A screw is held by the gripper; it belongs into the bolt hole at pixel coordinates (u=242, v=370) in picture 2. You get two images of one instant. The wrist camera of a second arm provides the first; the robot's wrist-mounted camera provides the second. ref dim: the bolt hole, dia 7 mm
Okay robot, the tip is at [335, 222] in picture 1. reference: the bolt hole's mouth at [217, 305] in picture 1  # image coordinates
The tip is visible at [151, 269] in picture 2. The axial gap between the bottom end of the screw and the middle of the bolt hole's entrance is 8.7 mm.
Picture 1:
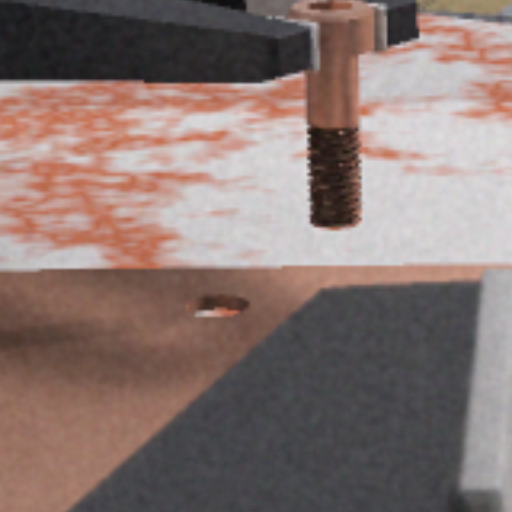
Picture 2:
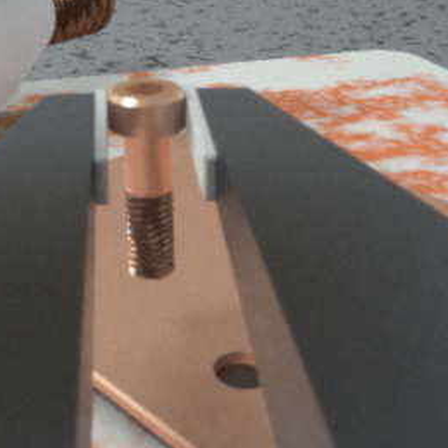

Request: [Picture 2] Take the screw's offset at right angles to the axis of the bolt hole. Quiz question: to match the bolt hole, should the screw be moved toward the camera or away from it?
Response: Toward it
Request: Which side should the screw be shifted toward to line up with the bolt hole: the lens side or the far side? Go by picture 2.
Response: the lens side
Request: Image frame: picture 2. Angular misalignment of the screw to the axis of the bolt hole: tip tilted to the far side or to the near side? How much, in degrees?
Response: 0.0 deg
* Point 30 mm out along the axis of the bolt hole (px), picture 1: [205, 37]
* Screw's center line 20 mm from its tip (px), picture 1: [331, 43]
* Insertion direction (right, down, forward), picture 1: [0.01, 0.95, 0.30]
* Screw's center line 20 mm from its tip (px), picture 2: [146, 121]
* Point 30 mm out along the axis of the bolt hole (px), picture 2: [244, 133]
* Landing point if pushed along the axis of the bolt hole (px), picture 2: [153, 328]
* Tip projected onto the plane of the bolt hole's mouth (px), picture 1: [337, 297]
